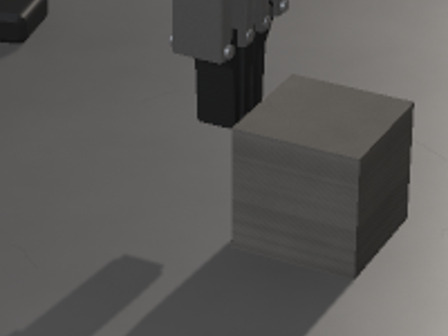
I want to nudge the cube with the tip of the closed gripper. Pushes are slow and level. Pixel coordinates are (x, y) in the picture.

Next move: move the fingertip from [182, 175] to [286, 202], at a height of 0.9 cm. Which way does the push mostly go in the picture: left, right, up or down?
right

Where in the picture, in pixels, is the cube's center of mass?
[322, 174]

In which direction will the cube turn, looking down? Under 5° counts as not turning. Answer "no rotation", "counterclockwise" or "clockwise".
no rotation
